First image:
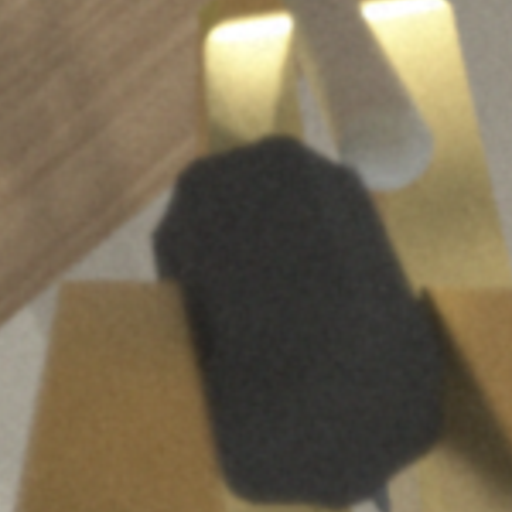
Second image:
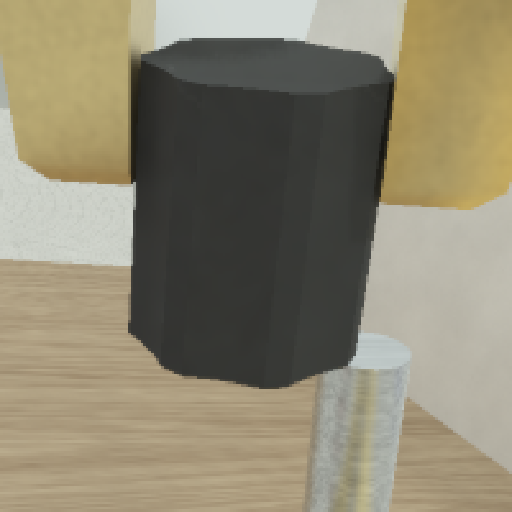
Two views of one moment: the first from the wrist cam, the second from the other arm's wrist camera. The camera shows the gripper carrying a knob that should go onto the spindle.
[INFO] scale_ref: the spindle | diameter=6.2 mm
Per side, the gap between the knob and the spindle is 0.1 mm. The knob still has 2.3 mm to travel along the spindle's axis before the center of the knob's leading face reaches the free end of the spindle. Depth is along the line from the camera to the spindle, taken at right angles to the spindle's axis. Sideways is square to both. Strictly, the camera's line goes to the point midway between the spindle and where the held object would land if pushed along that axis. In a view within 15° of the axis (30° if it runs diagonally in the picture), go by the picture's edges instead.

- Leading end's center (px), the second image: (241, 336)
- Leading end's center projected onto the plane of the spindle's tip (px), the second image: (239, 368)
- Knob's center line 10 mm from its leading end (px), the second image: (255, 188)
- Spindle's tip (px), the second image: (365, 349)
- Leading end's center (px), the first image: (262, 229)
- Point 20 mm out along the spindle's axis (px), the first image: (472, 330)

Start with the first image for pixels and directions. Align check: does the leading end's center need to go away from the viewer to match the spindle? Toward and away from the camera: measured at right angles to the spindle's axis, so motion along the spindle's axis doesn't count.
No

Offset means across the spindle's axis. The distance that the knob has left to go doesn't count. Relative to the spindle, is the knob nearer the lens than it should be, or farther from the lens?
Farther

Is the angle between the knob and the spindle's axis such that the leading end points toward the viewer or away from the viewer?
Toward
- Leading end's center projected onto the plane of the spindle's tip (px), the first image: (257, 211)
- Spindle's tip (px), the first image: (386, 149)
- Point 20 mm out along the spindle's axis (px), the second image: (402, 50)
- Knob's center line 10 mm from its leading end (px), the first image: (291, 324)

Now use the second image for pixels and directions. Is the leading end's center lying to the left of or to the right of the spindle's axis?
Left
